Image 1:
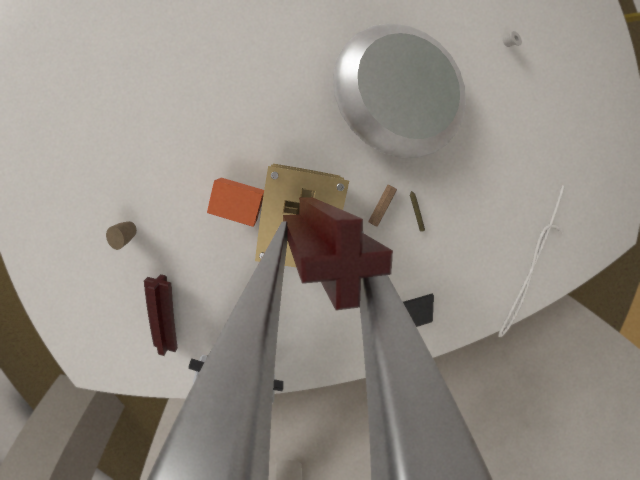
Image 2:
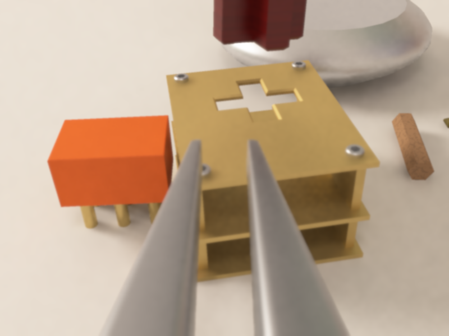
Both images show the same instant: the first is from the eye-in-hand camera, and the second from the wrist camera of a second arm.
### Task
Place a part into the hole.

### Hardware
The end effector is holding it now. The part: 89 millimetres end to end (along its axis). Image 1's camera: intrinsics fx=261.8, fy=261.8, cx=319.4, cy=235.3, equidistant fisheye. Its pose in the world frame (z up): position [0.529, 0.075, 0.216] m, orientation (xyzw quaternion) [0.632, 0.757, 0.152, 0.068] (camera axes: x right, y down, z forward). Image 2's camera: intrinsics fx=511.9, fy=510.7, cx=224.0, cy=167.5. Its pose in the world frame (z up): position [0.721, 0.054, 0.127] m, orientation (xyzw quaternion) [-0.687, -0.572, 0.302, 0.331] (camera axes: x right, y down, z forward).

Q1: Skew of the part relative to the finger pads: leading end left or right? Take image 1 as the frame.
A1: left
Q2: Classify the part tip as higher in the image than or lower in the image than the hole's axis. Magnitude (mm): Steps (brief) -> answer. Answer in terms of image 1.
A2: Leading end at (305, 220), hole at (305, 210)
Gap along the axis ≈ 22.1 mm
Pushed straight in, it lands at (304, 211)
Its miss has a component of 1.5 px down in the image
Scale that way ≈ 1.4 px/mm
Offset = 1.5 / 1.4 = 1.1 mm
So: 1.1 mm lower
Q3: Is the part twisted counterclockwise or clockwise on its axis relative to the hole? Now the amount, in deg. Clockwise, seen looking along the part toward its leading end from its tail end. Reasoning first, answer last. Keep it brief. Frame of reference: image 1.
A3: Across its leading end, its midline runs from (285, 221) to (326, 219)
Matched to the hole, that would run from (285, 217) to (325, 223)
So it's rolled about 11° counterclockwise
So: 11° counterclockwise
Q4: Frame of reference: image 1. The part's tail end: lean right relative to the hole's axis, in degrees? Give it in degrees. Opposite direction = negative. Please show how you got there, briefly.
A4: Leading end at (305, 220)
50 mm back along its center line: (322, 238)
If it were straight, that would be at (310, 250)
The difference has a component of 12.4 px right
At about 2.32 px/mm, that's 12.4 / 2.32 = 5.3 mm
Its tail end leans asin(5.3 / 50) = 6° that way, so its leading end points left
So: +6
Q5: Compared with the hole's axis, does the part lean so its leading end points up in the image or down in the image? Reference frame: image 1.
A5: down
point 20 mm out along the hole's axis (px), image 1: (306, 217)
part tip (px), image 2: (258, 39)
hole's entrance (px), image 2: (257, 98)
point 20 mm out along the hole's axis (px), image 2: (257, 44)
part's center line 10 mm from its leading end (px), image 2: (260, 7)
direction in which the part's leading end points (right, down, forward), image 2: [-0.03, 0.87, 0.49]
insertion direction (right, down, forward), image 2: [0.04, 0.80, 0.60]
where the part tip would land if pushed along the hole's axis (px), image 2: (257, 100)
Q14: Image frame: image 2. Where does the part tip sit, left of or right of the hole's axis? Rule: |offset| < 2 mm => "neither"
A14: neither
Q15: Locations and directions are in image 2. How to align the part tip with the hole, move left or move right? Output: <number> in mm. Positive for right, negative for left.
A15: -0.2
